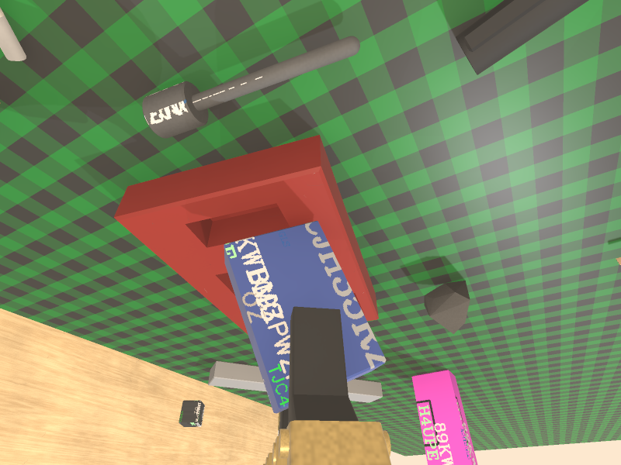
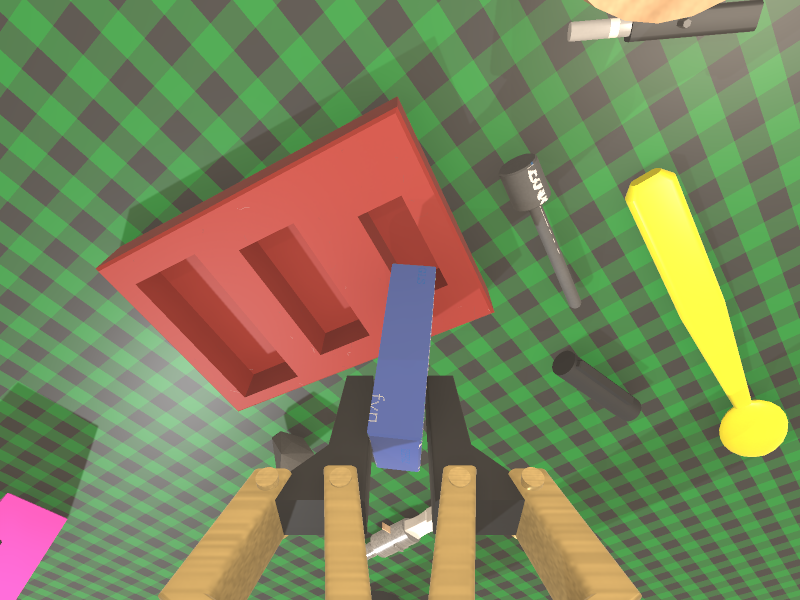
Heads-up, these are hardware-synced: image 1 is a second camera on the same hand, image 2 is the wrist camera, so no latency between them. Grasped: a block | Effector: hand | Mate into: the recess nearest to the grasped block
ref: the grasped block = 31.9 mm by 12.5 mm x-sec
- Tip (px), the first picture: [270, 240]
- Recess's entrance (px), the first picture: [239, 227]
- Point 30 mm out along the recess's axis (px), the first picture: [227, 304]
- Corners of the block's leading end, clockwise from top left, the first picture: [225, 243], [315, 220], [309, 238], [225, 260]
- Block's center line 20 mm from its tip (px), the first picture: [292, 293]
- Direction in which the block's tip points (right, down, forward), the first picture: [-0.38, -0.82, 0.43]
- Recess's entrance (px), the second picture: [404, 252]
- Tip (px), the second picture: [414, 295]
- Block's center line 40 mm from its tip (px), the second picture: [400, 419]
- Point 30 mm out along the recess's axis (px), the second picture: [405, 306]
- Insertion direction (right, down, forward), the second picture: [0.00, -0.55, 0.83]
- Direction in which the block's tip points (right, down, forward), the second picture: [0.11, -0.84, 0.54]
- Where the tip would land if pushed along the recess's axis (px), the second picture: [413, 283]
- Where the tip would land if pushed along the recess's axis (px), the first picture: [272, 224]
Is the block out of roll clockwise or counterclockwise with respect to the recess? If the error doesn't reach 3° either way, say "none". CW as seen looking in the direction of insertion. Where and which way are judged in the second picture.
Clockwise
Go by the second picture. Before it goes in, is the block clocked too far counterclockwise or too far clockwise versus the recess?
clockwise
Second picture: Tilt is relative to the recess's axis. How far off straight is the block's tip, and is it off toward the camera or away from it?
23°, toward the camera
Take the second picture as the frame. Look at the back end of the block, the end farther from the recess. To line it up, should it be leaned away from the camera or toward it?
Toward it
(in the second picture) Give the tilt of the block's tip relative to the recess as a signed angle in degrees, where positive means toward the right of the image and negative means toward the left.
+7°
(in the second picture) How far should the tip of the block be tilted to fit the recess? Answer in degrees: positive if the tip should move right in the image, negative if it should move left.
-7°
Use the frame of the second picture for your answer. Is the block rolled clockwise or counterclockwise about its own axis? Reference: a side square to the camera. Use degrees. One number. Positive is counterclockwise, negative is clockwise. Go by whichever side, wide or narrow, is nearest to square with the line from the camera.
3
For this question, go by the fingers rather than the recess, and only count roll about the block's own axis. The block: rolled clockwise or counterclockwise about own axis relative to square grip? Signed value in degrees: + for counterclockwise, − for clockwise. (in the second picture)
1
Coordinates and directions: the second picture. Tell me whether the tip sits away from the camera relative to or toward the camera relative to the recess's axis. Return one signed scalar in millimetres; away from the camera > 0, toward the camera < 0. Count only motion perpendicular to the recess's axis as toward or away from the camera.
11.5
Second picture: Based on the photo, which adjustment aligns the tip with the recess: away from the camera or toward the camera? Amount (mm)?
Toward, 11.5 mm
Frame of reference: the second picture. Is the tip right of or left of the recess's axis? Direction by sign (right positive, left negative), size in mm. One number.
2.5
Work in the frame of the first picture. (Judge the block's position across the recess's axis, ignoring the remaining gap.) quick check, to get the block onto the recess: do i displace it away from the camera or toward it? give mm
away from the camera, 3.3 mm
